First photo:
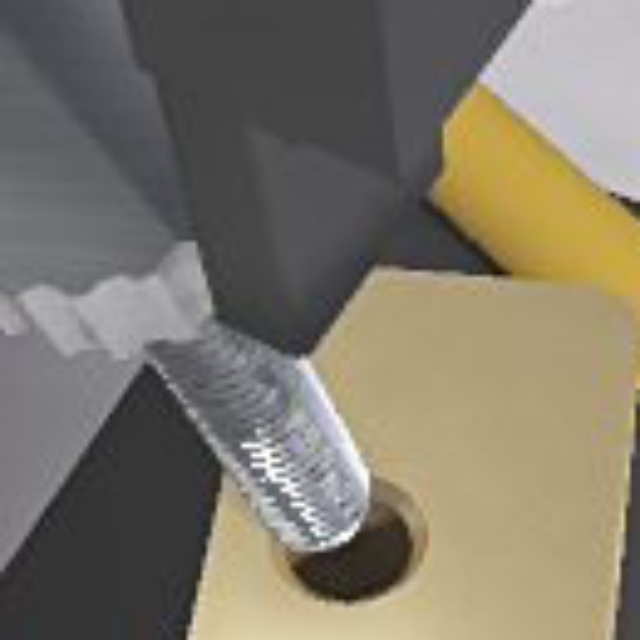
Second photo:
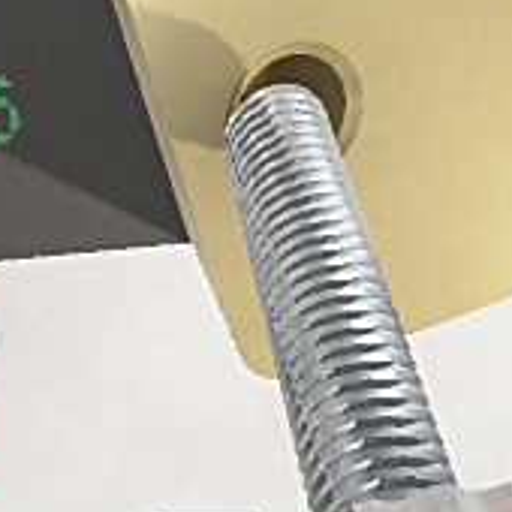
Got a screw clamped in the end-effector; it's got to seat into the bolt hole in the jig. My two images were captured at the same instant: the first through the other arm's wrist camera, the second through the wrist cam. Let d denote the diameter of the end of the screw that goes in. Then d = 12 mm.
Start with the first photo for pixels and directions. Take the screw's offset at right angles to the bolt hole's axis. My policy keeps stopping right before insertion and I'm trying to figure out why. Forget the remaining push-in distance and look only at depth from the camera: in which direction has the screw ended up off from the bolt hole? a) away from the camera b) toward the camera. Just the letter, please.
a
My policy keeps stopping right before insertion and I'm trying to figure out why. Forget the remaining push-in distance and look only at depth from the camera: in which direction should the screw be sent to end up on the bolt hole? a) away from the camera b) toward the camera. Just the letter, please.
b
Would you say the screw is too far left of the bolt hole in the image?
Yes
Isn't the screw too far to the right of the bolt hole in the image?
No
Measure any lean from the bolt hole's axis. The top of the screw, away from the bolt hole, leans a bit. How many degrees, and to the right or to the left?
10° to the left
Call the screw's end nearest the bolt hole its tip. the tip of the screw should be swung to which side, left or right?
left
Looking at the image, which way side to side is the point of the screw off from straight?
Right
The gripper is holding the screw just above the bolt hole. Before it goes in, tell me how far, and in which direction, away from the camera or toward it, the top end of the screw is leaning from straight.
15 degrees, toward the camera
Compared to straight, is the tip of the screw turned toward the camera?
No
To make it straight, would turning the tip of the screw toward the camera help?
Yes
